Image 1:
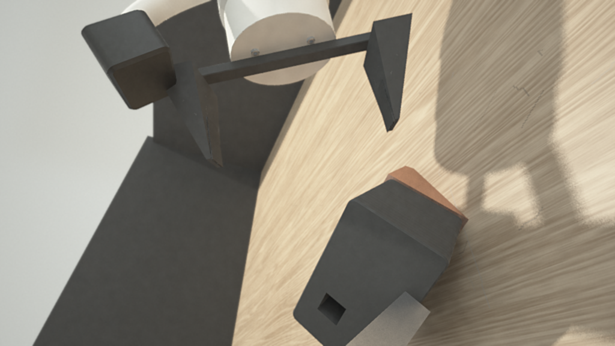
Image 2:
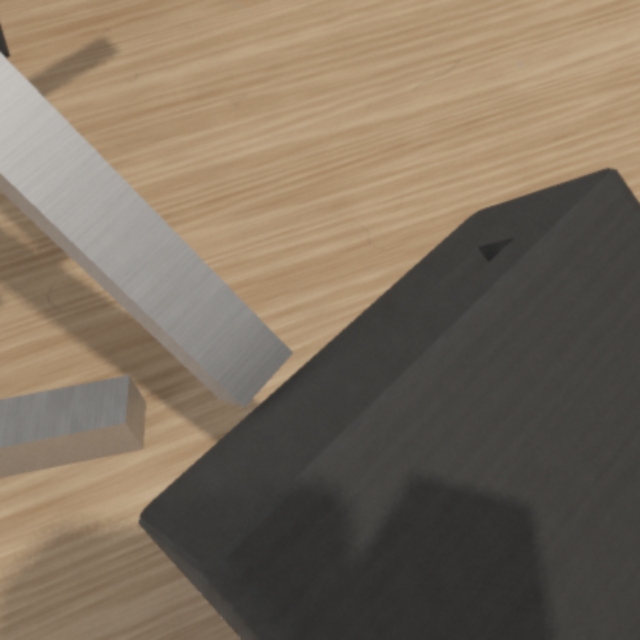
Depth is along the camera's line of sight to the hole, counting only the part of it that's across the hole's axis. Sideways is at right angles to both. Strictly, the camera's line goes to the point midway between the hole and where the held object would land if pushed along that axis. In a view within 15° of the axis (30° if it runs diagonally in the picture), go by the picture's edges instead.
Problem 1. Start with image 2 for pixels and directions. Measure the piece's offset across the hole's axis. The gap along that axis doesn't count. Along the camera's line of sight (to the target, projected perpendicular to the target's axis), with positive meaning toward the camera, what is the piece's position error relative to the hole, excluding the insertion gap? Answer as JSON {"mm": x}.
{"mm": -17}
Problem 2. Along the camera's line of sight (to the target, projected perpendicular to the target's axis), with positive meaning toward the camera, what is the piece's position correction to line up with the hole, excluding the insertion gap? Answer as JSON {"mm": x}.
{"mm": 17}
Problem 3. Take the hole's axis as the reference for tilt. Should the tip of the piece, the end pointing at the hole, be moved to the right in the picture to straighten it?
No
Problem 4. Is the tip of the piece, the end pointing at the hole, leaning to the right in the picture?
Yes
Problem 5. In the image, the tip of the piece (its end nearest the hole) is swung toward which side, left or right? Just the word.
right
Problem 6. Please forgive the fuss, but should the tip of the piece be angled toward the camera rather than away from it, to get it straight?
Yes
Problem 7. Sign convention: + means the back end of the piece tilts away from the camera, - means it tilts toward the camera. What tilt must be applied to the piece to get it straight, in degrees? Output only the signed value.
+9.9
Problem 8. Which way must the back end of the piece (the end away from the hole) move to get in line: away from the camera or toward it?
Away from the camera
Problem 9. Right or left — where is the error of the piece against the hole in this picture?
Left
